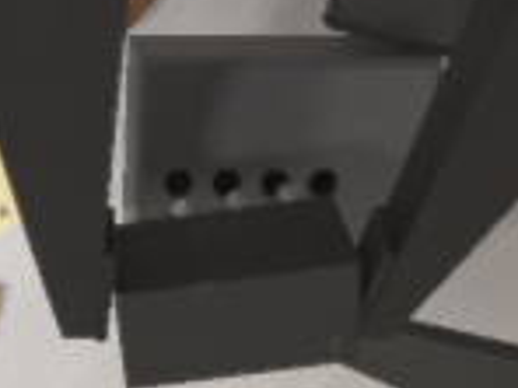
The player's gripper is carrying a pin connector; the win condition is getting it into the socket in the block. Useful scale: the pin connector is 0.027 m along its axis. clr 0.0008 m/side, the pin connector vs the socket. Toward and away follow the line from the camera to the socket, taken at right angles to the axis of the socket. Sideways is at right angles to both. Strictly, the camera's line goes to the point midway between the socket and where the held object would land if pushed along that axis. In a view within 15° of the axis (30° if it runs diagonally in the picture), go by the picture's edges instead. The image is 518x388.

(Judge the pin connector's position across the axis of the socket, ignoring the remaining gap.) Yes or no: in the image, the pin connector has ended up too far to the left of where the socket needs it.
Yes

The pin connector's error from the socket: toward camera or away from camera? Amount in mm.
Toward camera, 6 mm.

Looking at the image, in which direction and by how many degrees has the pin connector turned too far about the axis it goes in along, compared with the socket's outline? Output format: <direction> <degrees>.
counterclockwise 8.6

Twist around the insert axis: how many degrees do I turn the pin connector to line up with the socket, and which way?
8.6°, clockwise

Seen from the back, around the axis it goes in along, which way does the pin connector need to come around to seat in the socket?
Clockwise

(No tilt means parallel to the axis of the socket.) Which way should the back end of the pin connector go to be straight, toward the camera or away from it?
Toward the camera, by 12.8°.

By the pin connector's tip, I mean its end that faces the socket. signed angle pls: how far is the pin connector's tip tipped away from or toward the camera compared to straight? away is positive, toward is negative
-12.8°

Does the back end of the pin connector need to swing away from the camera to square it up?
No

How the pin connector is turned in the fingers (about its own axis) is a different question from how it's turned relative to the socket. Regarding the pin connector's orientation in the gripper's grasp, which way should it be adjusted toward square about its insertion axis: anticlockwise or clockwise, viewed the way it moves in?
Clockwise
